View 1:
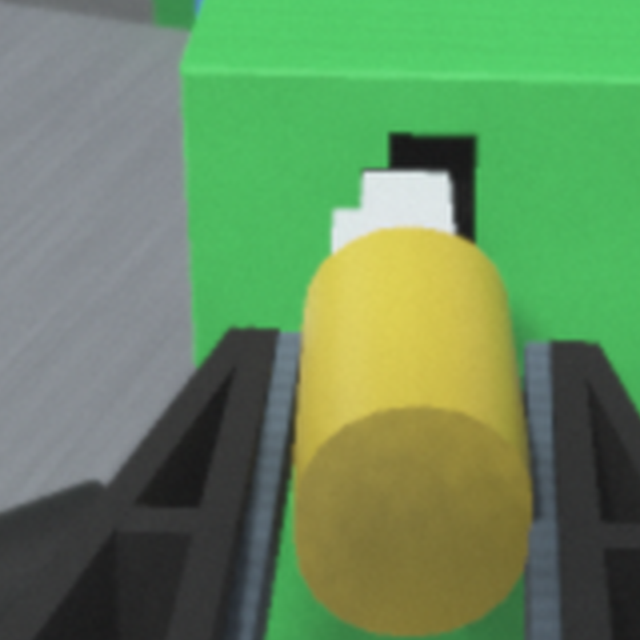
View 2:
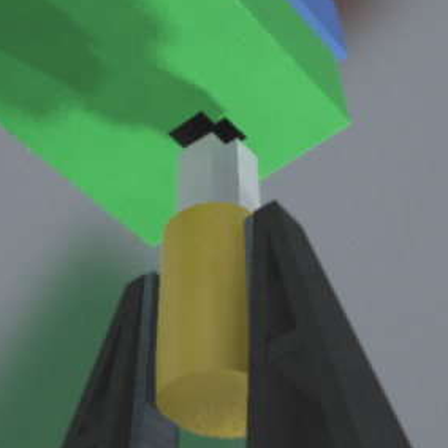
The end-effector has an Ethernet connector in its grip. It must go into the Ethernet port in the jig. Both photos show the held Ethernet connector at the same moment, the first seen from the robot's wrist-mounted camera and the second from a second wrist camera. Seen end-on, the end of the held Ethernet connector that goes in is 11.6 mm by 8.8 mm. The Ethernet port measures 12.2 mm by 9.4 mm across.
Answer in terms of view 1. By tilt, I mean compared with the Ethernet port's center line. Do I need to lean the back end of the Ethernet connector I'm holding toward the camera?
No.

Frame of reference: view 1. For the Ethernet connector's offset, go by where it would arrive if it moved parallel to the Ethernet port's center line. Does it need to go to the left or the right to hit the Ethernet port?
right

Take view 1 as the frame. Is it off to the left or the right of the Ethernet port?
left

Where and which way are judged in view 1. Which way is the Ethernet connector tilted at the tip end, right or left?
Left

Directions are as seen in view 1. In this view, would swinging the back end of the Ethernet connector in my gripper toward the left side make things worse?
No
